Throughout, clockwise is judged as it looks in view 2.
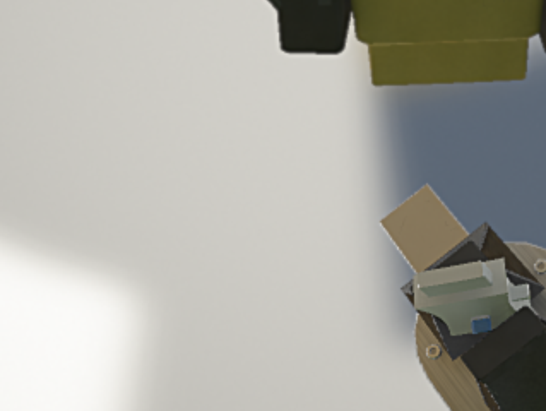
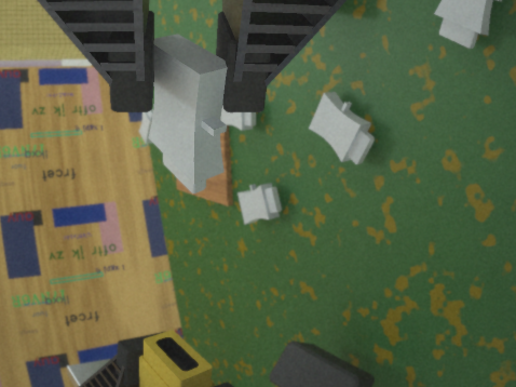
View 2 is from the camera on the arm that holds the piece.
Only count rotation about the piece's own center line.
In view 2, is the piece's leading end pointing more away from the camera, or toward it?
Away

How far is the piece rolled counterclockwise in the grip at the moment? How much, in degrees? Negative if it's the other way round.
31

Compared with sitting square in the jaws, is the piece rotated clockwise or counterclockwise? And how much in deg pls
31° counterclockwise
